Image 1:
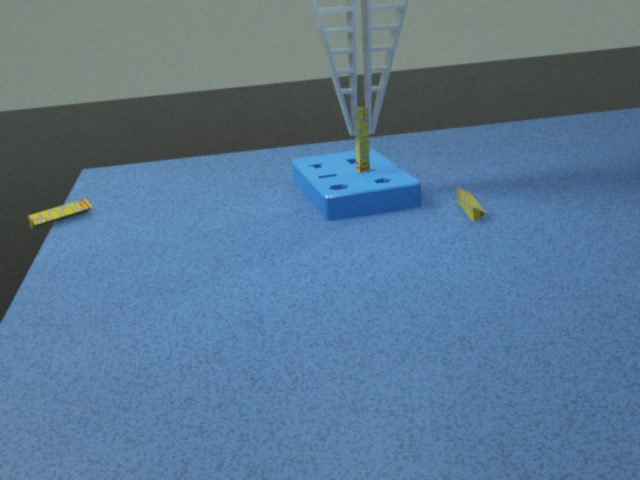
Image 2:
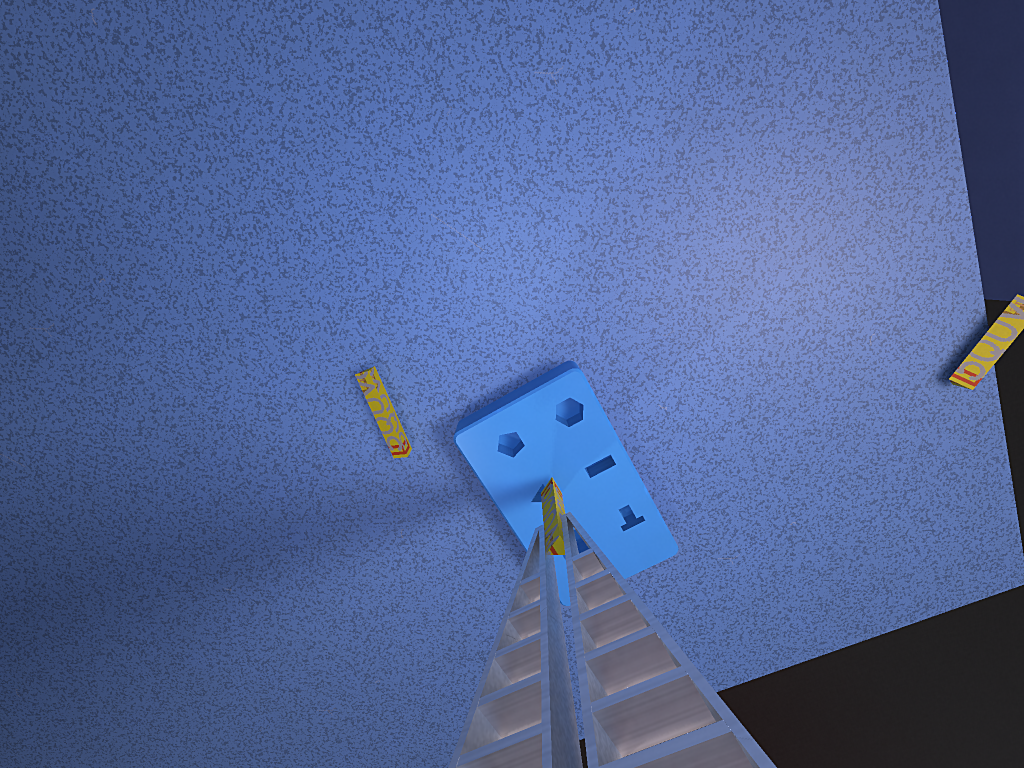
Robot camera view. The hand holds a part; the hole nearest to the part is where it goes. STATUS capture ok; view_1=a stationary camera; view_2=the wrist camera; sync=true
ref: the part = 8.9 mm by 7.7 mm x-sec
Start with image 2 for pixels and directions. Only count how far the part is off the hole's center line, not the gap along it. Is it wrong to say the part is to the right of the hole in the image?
No
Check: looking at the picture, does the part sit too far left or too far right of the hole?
Too far right
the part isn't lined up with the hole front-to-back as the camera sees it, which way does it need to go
back, away from the camera
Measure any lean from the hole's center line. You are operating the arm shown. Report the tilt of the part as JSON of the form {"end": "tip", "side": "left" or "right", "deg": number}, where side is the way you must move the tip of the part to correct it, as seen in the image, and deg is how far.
{"end": "tip", "side": "left", "deg": 2}
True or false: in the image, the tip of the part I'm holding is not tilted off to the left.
True
